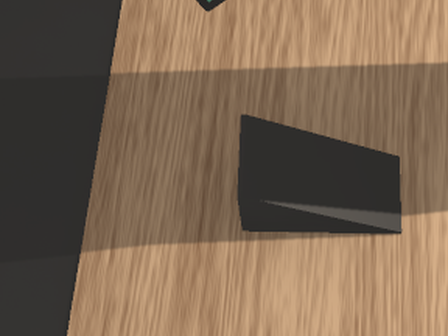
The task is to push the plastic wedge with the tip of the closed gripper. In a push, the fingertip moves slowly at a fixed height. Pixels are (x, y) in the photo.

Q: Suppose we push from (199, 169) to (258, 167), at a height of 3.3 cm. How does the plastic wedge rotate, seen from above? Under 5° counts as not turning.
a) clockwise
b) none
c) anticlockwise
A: b
